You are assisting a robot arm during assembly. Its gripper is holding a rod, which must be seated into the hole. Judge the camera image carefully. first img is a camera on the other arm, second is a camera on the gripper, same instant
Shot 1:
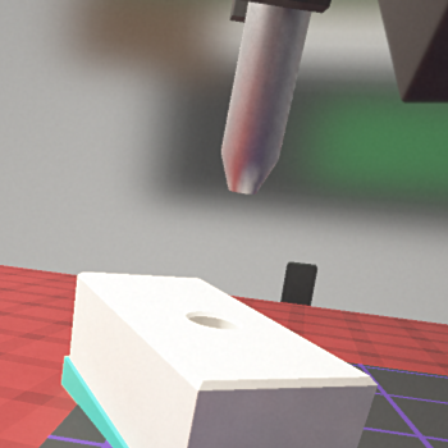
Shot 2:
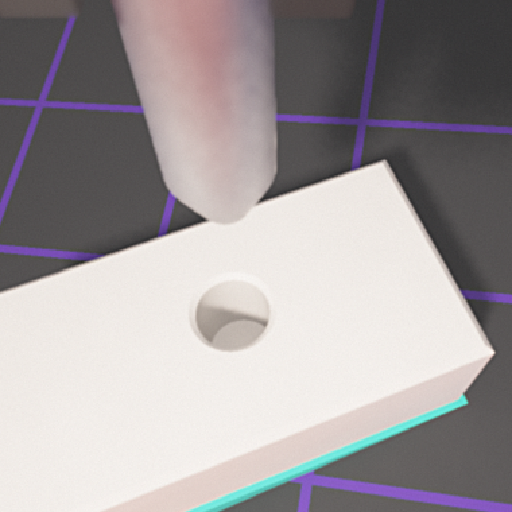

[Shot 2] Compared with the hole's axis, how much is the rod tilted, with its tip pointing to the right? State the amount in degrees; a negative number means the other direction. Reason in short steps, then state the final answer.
Tip at (225, 203)
30 mm back along its center line: (202, 55)
If it were straight, that would be at (193, 55)
The difference has a component of 8.9 px to the right
At about 8.59 px/mm, that's 8.9 / 8.59 = 1.0 mm
Its rear end leans asin(1.0 / 30) = 2° that way, so its tip points to the left
Answer: -2
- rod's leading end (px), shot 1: (242, 191)
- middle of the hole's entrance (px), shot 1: (214, 320)
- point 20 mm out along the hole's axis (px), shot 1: (226, 260)
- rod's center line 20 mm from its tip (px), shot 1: (257, 118)
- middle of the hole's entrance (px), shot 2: (232, 310)
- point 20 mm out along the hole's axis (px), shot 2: (220, 267)
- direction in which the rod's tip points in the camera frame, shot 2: [-0.02, 0.40, 0.92]
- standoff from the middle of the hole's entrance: 41.0 mm
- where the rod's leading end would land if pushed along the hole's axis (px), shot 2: (248, 309)
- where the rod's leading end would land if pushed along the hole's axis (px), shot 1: (216, 323)

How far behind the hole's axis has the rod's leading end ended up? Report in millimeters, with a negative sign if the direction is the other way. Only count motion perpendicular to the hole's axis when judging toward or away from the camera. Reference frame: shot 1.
-3.5

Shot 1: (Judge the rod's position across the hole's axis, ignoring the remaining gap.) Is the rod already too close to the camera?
Yes
